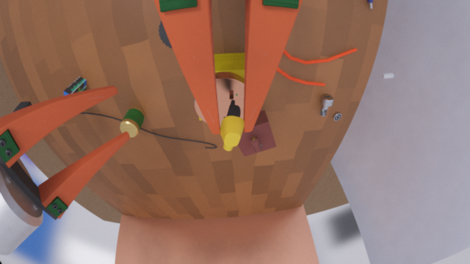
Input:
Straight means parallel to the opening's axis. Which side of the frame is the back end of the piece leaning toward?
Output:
Left

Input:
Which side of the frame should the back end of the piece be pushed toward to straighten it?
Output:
Right

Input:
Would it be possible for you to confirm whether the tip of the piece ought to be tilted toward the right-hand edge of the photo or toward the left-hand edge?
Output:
It ought to be tilted toward the left-hand edge.
